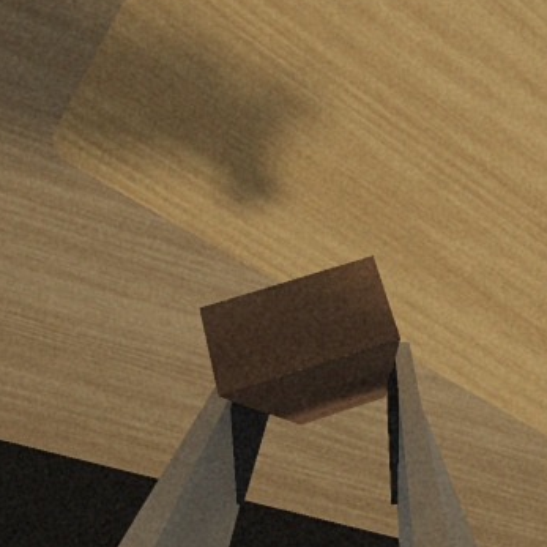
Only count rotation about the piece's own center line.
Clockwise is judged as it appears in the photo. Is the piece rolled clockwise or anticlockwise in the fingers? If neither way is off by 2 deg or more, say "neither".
anticlockwise
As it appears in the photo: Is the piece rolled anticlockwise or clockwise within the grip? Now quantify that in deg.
17.6 deg anticlockwise
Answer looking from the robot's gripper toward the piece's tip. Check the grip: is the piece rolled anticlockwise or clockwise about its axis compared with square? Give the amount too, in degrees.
17.6 deg anticlockwise
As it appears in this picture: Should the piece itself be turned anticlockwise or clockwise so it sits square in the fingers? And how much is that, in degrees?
17.6 deg clockwise
